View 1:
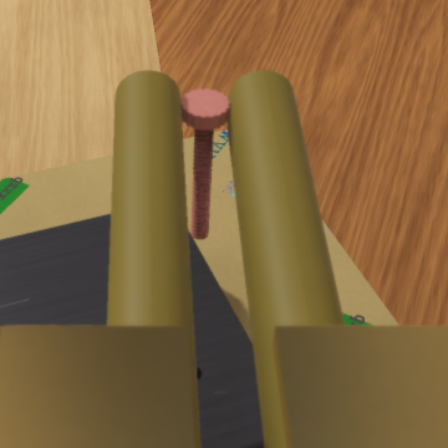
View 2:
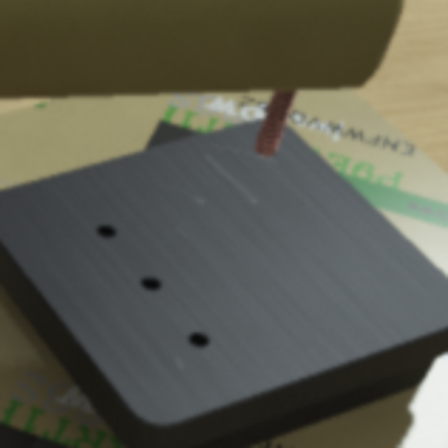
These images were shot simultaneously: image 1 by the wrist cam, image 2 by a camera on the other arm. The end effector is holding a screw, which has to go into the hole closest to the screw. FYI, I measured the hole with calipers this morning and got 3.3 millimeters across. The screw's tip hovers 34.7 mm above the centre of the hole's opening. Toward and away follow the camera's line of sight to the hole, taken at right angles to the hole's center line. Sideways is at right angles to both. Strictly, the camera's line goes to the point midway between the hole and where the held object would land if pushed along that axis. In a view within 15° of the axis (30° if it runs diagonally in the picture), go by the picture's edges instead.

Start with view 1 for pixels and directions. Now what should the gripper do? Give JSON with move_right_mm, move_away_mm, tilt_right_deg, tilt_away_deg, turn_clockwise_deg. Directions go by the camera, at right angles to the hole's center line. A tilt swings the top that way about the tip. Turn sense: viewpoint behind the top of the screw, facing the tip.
{"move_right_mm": 0.0, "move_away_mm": 0.0, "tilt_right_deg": 0, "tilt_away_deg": 0, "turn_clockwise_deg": 0}

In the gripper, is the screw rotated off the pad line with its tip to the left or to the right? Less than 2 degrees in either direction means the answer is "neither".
neither
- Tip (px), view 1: (199,234)
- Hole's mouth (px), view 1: (193,373)
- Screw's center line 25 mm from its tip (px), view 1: (205,110)
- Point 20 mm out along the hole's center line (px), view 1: (196,297)
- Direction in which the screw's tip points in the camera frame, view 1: [0.00, 0.82, 0.58]
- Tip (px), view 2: (265,150)
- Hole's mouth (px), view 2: (198,339)
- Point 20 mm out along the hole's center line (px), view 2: (234,237)
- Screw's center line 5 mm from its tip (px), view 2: (276,117)
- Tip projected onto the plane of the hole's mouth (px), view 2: (199,340)
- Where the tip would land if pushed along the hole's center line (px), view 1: (193,373)
